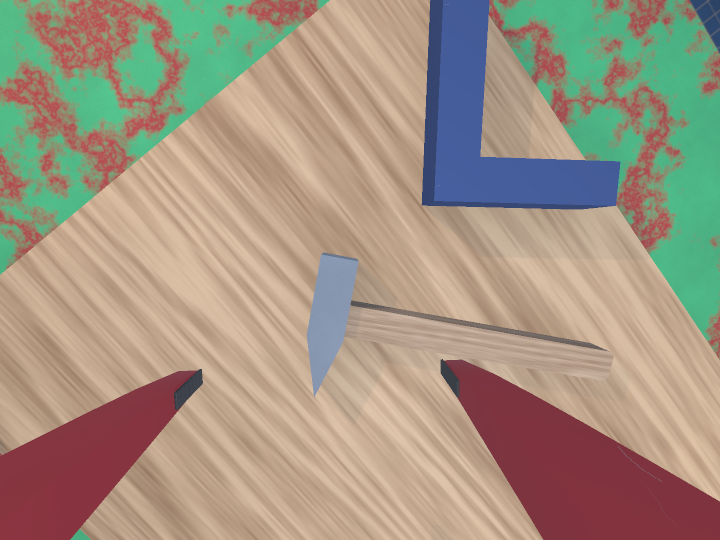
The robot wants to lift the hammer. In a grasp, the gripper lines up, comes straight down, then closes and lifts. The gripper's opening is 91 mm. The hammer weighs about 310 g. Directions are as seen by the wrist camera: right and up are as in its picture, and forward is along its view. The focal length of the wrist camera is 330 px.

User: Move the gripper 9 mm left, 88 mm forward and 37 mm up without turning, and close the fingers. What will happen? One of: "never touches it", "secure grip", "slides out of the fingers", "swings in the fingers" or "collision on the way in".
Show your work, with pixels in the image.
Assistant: Open fingertips: [254, 274] and [394, 270]
Their height above the table: 4 mm
Way in: clear.
The fingers overlap it by 19 mm from their tips.
Width at the pads: 23 mm
Once gripped, the pads press on it about 5° from head-on.
Weight: about 310 g
Center of mass: [348, 314], 27 mm horizontally from the middle of where it's gripped
The pads can hold that.
Answer: secure grip

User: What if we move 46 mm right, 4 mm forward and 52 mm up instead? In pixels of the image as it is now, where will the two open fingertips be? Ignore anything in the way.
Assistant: [325, 240] and [553, 235]

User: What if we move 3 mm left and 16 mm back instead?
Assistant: [171, 391] and [443, 379]

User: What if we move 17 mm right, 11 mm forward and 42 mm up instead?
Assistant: [257, 265] and [473, 259]

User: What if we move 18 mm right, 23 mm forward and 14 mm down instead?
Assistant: [267, 390] and [467, 382]
